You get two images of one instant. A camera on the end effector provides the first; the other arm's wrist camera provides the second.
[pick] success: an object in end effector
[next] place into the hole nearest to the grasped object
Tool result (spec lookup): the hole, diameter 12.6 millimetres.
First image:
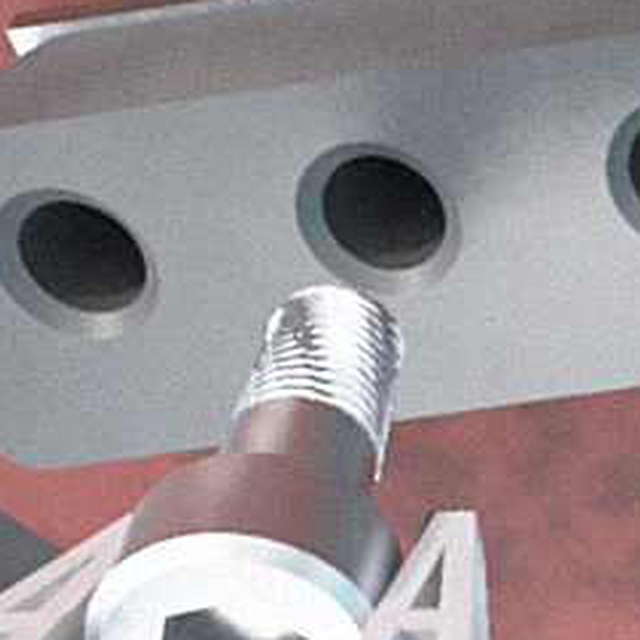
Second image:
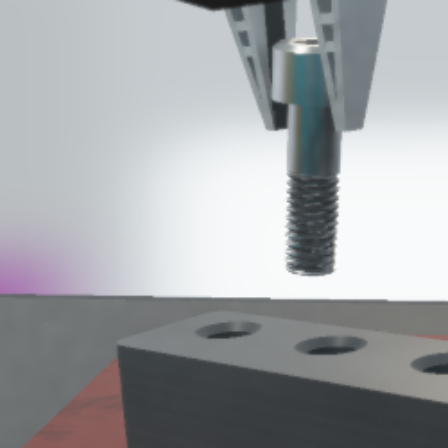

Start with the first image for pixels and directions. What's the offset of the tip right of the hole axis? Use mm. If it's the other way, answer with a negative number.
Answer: +0.2
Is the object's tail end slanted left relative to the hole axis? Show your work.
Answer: Tip at (340, 340)
30 mm back along its center line: (286, 508)
If it were straight, that would be at (228, 512)
The difference has a component of 56.5 px right
At about 13.23 px/mm, that's 56.5 / 13.23 = 4.3 mm
Its tail end leans asin(4.3 / 30) = 8° that way, so its tip points left
So: No
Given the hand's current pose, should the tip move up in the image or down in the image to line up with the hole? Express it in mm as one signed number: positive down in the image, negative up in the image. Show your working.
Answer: Tip at (340, 340), hole at (379, 221)
Gap along the axis ≈ 18.4 mm
Pushed straight in, it lands at (390, 263)
Its miss has a component of 43.0 px down in the image
Scale that way ≈ 9.38 px/mm
Offset = 43.0 / 9.38 = 4.6 mm
So: -4.6
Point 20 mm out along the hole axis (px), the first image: (321, 303)
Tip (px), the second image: (310, 269)
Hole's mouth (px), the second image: (330, 345)
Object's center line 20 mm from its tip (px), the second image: (313, 180)
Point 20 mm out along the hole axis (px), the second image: (324, 258)
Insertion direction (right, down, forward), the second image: [0.07, 0.98, 0.19]
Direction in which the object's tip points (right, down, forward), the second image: [-0.02, 0.96, 0.30]
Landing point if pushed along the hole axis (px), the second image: (316, 349)
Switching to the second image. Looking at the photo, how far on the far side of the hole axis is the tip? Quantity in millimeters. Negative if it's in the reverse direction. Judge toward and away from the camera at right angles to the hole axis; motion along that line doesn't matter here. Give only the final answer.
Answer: -3.2
